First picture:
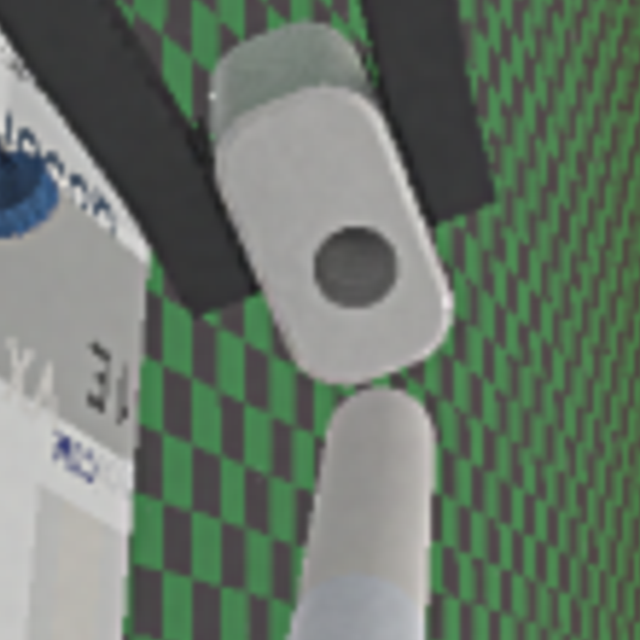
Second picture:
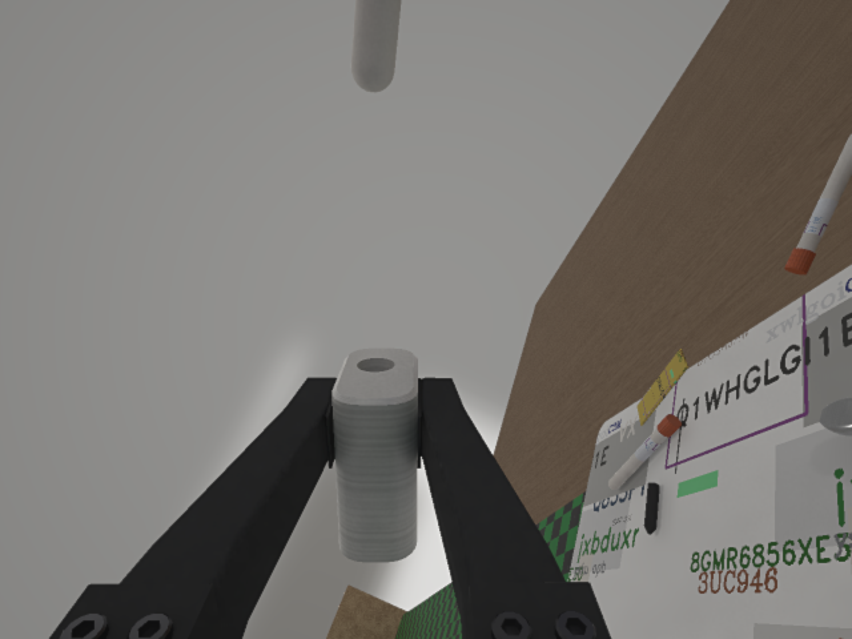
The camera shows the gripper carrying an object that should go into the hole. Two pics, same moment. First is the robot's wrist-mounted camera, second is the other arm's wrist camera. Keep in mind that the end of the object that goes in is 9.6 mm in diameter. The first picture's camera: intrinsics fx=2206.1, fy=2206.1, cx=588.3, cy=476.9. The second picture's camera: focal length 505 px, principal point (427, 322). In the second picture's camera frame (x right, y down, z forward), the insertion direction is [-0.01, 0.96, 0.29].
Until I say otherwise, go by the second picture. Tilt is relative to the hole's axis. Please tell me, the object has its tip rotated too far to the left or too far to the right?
Too far to the left.
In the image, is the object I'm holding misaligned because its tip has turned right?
No
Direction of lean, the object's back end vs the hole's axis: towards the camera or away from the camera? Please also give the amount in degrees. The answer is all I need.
3° towards
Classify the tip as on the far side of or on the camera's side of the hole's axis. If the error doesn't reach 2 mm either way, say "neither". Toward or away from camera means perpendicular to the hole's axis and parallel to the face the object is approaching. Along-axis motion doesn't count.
camera's side
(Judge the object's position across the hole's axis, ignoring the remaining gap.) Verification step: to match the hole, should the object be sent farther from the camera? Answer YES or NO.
YES
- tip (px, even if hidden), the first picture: (382, 422)
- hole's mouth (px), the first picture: (356, 268)
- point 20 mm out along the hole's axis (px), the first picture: (368, 316)
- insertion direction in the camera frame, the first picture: [-0.17, -0.36, 0.92]
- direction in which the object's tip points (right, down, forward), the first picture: [-0.05, -0.36, 0.93]
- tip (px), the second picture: (371, 92)
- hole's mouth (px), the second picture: (375, 364)
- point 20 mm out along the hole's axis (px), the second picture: (374, 292)
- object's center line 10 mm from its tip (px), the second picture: (375, 42)
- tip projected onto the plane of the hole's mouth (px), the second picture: (376, 371)
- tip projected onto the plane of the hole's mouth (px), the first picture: (336, 233)
